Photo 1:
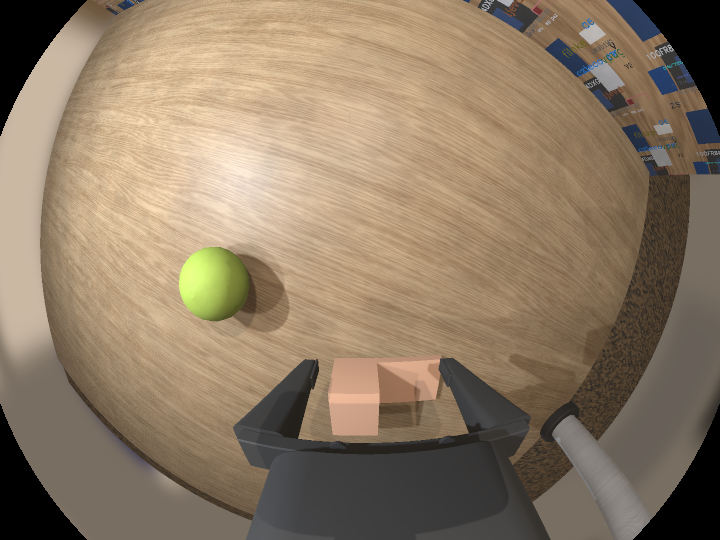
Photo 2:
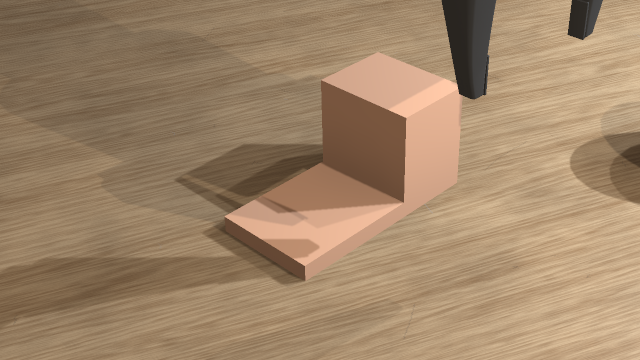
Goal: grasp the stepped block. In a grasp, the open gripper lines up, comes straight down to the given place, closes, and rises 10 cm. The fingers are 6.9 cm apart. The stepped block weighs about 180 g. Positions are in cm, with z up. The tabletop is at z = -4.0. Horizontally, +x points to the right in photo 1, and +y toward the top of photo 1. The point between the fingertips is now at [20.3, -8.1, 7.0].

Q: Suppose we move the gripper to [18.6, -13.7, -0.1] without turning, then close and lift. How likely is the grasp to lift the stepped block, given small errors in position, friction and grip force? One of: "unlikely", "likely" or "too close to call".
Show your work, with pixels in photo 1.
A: Open fingertips: [318, 371] and [392, 372]
Their height above the table: 3.9 cm
Way in: clear.
Between the pads: nothing. They close 0.3 cm to the side of it.
Answer: unlikely

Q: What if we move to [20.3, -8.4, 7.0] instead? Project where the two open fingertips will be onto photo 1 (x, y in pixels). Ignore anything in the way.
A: [318, 368] and [438, 366]

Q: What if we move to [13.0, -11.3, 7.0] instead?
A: [223, 391] and [317, 405]
